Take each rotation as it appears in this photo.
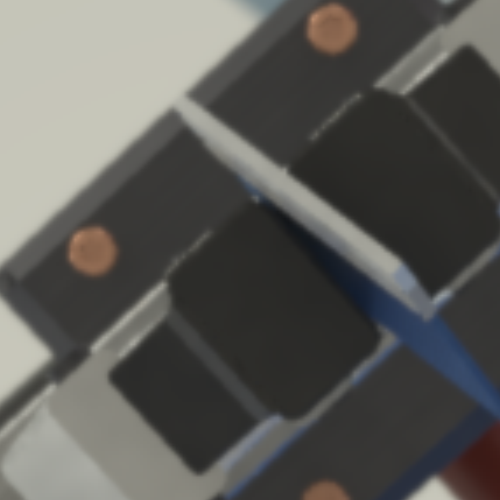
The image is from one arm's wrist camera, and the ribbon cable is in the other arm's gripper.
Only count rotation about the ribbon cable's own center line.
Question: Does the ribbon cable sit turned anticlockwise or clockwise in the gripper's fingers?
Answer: anticlockwise

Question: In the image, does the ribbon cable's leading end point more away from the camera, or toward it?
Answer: toward
